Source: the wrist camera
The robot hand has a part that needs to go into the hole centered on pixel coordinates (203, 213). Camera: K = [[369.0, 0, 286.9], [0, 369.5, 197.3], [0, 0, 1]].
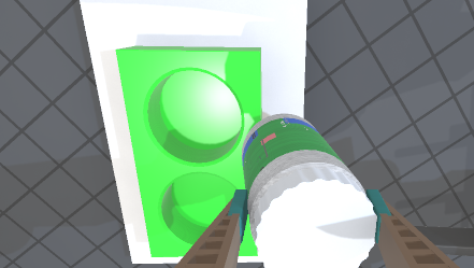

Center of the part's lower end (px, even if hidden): [282, 153]
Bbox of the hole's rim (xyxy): [160, 174, 244, 248]
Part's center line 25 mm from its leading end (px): [288, 167]
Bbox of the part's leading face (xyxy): [244, 116, 318, 187]
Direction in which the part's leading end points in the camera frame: [-0.15, -0.43, 0.89]
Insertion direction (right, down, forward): [-0.04, -0.43, 0.90]
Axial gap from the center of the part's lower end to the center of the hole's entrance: 5 mm
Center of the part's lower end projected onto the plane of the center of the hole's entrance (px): [282, 151]
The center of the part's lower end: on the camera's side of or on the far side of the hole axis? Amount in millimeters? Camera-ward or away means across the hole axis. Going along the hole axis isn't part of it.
55 mm to the camera's side
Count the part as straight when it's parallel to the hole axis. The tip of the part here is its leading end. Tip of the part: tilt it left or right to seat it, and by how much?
Right by 6°
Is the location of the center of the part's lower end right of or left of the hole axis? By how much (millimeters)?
45 mm right
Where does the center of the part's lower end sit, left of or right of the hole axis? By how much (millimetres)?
45 mm right
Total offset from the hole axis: 71 mm
